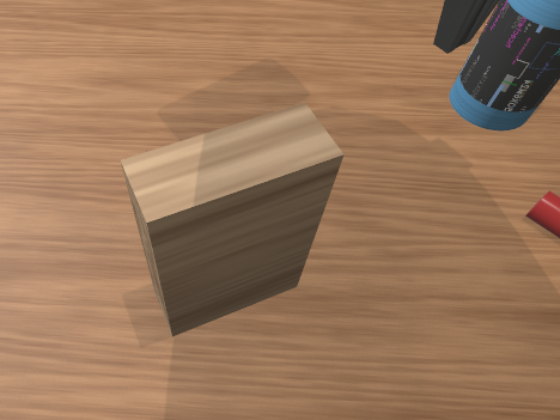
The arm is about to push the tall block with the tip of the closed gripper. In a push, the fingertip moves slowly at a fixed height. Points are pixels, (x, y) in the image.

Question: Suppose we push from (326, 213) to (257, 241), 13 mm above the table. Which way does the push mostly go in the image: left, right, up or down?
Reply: left

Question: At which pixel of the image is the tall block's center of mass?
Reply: (228, 237)

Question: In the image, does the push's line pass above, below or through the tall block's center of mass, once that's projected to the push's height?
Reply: Above it

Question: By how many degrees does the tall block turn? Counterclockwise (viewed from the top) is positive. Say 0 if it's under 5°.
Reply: 14
